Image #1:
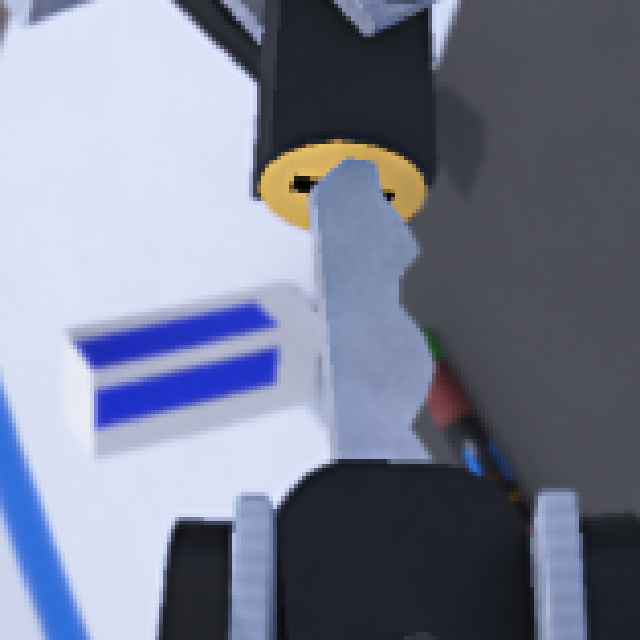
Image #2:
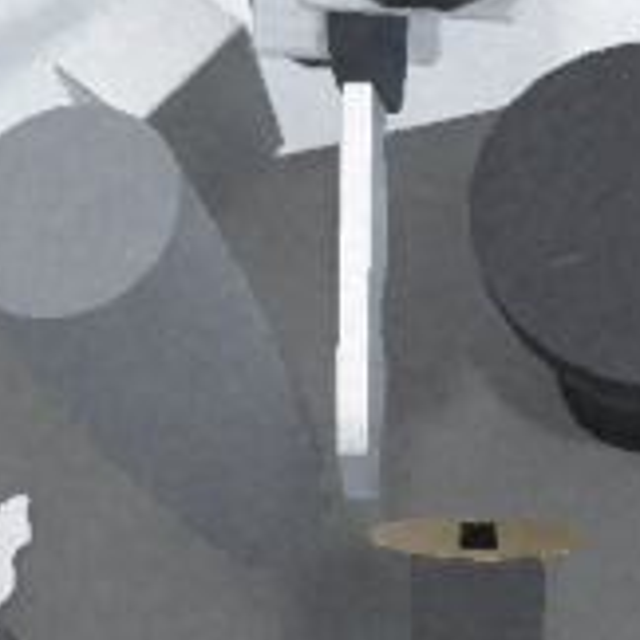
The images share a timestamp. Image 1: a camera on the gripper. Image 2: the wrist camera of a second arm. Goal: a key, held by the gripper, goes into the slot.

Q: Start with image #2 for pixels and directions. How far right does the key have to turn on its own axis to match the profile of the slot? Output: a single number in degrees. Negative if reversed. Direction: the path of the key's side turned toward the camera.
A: 4
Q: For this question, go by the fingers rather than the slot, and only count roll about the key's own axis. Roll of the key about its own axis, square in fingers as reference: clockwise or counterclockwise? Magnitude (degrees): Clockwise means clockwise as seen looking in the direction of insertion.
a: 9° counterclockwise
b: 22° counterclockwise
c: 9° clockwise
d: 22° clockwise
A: d
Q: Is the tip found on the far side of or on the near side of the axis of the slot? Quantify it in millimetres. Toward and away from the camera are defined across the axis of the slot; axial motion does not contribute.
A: 0.4 mm to the near side
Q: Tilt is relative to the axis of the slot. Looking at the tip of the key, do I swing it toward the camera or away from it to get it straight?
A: Away
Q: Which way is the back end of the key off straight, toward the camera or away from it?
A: Away from the camera, by 6°.
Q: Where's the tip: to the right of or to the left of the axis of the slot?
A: left
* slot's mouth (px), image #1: (342, 191)
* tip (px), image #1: (357, 166)
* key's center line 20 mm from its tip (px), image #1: (382, 388)
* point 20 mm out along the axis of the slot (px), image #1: (338, 399)
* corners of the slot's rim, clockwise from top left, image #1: (295, 174), (396, 191), (388, 206), (288, 189)
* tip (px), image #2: (362, 496)
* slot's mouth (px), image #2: (478, 535)
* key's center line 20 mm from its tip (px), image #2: (366, 195)
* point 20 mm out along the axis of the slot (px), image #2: (482, 235)
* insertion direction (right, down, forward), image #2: [-0.01, 0.99, -0.13]
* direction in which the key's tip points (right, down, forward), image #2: [0.00, 0.97, -0.23]
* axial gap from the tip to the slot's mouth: 2.6 mm
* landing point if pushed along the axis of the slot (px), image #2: (362, 535)
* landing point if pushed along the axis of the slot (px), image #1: (358, 140)
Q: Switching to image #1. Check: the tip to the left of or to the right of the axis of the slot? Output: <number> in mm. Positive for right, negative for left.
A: 1.2
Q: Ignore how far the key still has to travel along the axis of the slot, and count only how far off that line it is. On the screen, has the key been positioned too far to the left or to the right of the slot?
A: It has been positioned too far to the right.
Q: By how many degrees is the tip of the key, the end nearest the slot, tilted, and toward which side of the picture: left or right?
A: 6° to the left
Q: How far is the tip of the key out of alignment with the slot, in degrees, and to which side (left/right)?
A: 6 degrees, left
